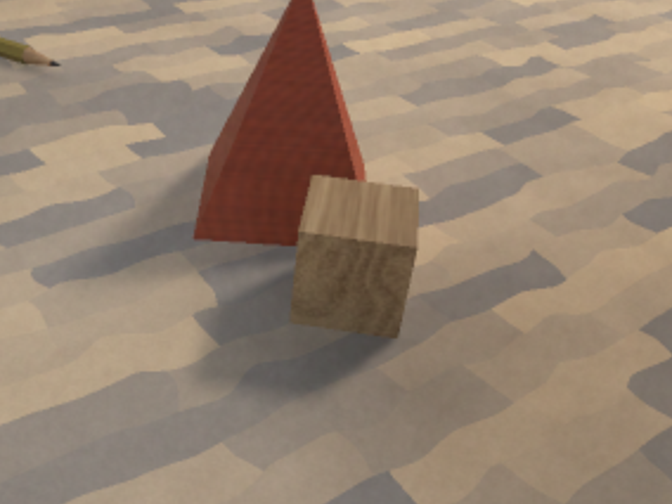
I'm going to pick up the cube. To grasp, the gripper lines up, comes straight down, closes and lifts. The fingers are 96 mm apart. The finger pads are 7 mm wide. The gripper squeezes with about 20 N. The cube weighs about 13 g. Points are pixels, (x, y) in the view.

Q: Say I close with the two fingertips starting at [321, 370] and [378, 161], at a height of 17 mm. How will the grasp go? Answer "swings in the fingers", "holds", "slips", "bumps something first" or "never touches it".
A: holds
